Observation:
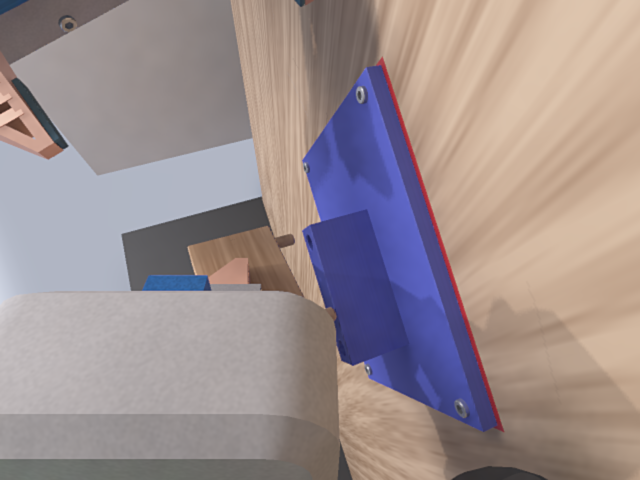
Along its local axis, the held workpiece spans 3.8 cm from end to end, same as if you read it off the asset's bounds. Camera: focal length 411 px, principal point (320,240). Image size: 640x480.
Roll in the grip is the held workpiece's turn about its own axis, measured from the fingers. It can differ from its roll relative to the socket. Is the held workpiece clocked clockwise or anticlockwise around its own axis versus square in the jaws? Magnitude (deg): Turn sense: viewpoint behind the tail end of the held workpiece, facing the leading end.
clockwise, 4.1°
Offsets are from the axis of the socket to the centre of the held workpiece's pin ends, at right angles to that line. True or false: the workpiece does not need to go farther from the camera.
True
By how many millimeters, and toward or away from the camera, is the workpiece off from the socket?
6 mm away from the camera.
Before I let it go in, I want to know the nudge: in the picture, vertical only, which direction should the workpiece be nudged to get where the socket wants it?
Down
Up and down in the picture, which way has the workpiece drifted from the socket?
Up
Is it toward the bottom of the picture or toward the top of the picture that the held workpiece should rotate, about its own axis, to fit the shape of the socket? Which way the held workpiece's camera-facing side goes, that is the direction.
down
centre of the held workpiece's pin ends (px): (312,273)
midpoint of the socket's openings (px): (325,295)
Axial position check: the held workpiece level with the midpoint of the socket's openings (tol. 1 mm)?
yes
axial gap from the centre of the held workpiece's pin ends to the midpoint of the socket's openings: 1 mm
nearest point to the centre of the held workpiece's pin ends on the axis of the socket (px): (324,295)
